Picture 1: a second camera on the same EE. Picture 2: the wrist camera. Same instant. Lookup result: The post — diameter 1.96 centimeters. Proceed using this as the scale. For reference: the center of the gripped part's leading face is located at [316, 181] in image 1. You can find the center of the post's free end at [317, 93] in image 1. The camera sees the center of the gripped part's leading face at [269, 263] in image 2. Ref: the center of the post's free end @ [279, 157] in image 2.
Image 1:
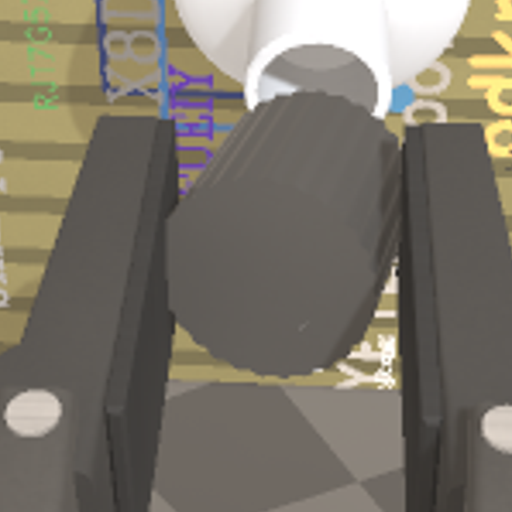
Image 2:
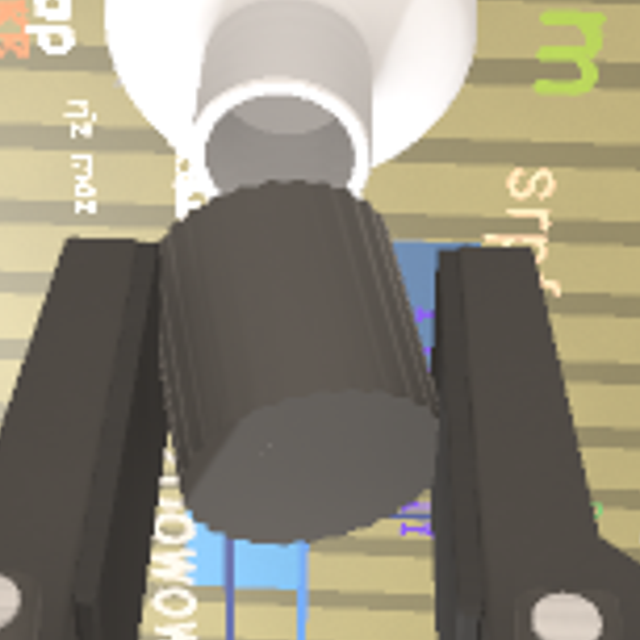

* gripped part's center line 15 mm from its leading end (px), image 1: [284, 240]
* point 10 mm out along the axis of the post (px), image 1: [316, 140]
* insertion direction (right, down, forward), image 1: [0.05, -0.54, 0.84]
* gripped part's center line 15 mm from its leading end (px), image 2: [297, 390]
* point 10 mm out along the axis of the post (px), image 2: [275, 213]
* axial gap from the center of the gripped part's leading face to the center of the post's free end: 18 mm
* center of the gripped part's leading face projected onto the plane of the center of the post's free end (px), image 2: [277, 158]
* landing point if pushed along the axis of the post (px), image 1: [319, 92]
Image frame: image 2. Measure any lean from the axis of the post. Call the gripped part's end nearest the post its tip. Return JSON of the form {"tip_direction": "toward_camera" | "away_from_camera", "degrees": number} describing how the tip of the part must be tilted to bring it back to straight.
{"tip_direction": "away_from_camera", "degrees": 12.3}
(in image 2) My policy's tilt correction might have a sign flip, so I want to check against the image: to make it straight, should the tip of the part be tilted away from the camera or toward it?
The tip should be tilted away from the camera.
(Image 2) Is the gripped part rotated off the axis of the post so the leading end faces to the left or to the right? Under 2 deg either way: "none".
left
